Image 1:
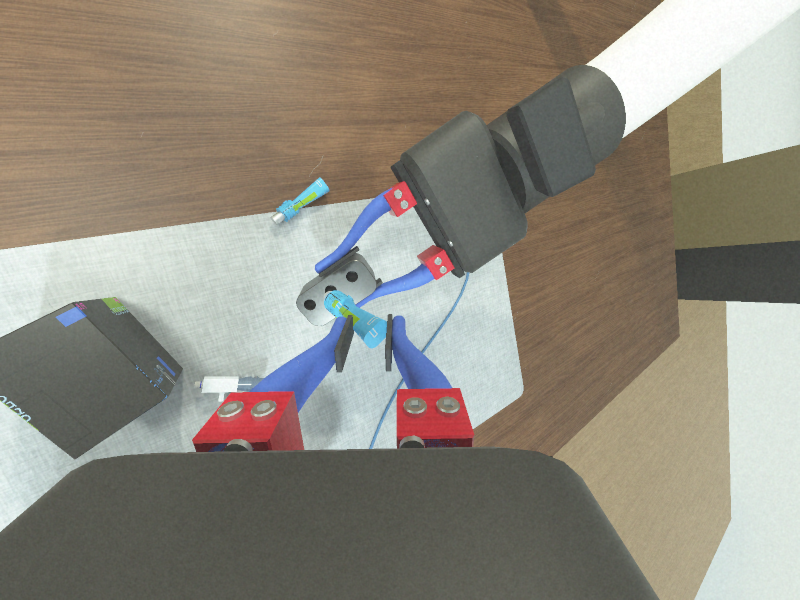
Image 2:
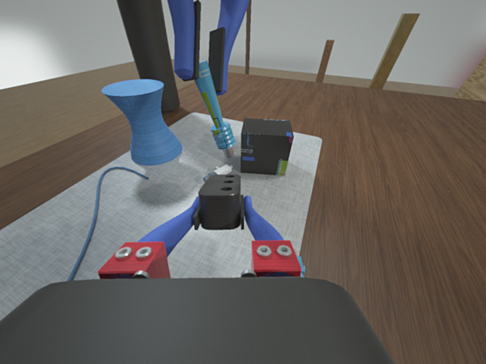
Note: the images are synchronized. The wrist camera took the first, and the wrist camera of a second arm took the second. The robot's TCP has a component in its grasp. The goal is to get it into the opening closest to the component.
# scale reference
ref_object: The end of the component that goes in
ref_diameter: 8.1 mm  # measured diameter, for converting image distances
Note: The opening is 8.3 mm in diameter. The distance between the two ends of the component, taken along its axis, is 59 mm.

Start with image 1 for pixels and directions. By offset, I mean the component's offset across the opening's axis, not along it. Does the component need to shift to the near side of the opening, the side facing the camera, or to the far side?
far

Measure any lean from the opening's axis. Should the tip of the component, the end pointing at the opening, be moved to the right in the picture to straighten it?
Yes
